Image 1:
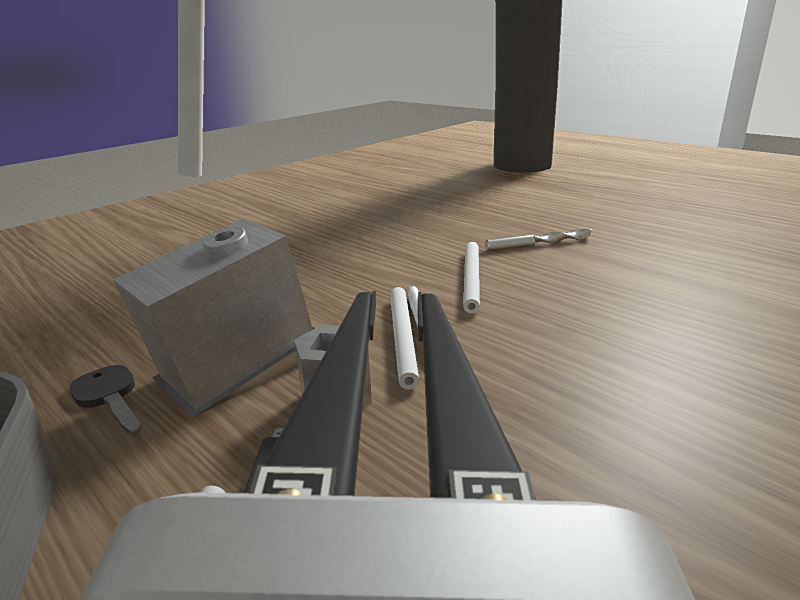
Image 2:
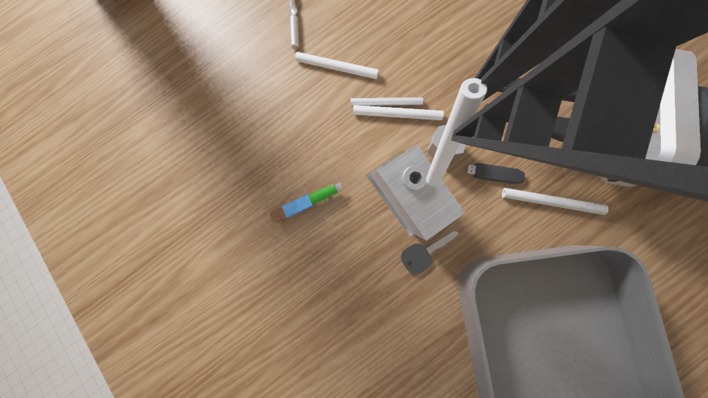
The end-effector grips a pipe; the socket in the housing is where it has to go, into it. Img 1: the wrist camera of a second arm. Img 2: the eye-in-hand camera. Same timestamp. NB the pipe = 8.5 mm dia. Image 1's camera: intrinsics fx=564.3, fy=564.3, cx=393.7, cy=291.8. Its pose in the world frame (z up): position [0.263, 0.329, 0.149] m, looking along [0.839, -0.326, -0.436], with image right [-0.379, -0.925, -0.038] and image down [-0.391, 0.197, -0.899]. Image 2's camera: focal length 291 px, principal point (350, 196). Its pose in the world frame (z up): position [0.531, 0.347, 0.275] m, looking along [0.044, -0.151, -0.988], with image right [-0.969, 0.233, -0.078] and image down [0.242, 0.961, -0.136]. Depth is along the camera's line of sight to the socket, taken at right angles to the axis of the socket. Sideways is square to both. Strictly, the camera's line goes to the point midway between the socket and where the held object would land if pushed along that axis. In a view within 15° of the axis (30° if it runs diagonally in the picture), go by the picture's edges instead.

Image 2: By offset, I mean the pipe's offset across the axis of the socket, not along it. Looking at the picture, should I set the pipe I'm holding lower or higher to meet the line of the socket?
higher
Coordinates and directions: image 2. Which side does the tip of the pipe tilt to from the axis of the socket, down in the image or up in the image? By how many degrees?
Down, 18 degrees
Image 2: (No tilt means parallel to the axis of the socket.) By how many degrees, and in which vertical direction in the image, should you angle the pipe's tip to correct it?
18° up
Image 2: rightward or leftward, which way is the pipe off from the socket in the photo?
rightward
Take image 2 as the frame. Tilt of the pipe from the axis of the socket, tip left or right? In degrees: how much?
Right, 7 degrees
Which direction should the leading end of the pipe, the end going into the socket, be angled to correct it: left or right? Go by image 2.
left
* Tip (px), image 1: (190, 174)
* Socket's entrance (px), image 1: (223, 236)
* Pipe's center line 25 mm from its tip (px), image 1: (190, 105)
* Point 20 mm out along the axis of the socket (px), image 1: (207, 190)
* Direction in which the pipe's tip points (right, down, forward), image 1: [-0.15, 0.91, 0.38]
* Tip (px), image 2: (433, 179)
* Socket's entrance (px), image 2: (415, 177)
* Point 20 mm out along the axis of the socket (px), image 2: (423, 175)
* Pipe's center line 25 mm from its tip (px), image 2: (441, 162)
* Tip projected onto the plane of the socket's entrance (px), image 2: (421, 182)
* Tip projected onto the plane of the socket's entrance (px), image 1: (214, 241)
